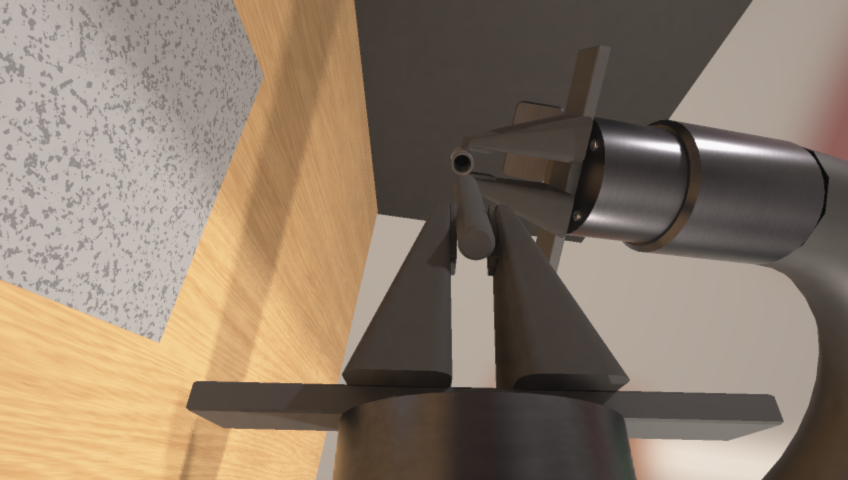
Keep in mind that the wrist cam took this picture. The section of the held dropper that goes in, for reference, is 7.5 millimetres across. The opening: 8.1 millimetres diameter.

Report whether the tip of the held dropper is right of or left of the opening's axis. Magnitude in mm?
0 mm
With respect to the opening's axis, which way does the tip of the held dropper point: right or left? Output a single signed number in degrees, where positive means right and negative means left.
-1
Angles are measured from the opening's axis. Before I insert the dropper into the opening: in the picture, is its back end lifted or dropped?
Dropped
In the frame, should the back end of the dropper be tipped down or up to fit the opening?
up
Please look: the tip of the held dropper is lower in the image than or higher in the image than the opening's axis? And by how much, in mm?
lower, 4 mm
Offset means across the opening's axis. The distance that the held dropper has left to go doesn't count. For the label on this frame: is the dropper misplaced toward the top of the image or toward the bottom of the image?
Bottom
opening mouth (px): x=462, y=163
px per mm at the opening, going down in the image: 2.2
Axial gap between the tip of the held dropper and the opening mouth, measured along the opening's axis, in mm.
Unclear from nearly end-on: roughly 8 to 30 mm. A look from the side would settle it.
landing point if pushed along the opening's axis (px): x=462, y=171
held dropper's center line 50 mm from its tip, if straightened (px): x=465, y=197
